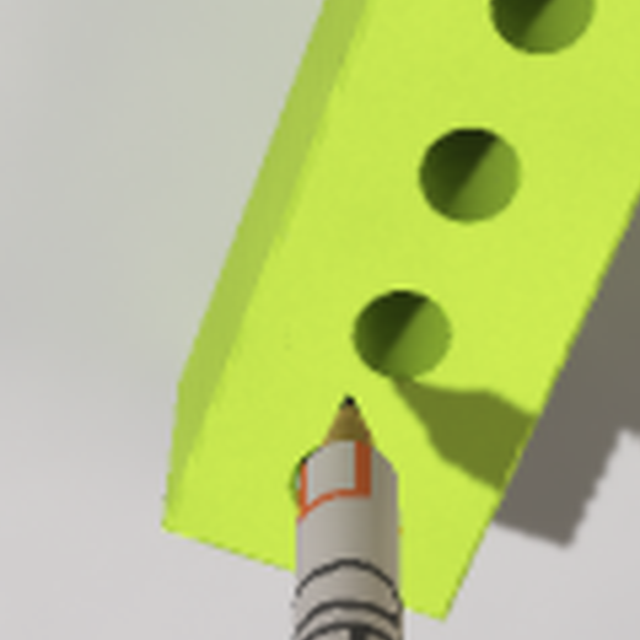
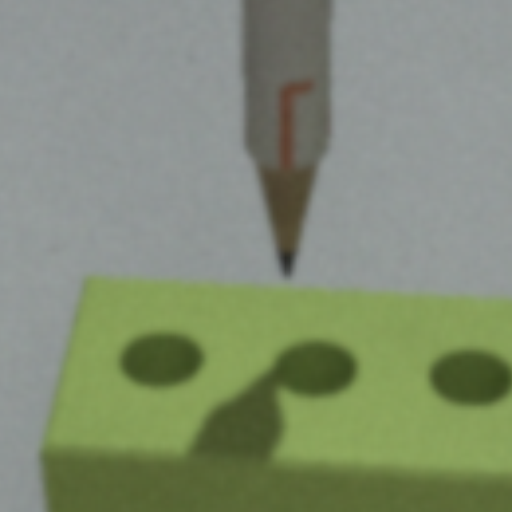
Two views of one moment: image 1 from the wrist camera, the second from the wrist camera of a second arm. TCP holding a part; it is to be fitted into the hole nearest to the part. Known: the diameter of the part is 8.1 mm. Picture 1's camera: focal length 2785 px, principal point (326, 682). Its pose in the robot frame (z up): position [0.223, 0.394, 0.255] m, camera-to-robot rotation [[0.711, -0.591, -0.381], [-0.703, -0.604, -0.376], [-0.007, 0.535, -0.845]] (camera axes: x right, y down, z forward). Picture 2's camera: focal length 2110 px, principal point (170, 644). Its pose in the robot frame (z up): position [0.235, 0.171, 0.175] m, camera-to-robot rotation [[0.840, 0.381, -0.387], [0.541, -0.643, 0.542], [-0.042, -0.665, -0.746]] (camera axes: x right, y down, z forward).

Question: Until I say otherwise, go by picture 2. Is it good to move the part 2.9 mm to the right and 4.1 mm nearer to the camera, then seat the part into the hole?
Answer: Yes. It's already straight, so go ahead.
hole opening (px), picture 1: (402, 336)
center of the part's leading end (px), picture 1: (348, 398)
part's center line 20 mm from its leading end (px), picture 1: (348, 510)
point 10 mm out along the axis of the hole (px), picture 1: (403, 387)
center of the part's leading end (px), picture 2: (287, 275)
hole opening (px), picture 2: (315, 367)
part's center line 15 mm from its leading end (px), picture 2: (287, 151)
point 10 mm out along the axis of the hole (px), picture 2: (316, 290)
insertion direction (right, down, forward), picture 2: [0.04, 0.66, 0.75]
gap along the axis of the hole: 8.6 mm
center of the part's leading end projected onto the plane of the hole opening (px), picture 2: (287, 341)
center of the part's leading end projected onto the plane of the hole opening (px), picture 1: (348, 354)

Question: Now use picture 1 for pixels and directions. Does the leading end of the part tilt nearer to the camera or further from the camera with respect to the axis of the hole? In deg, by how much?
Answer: 0°
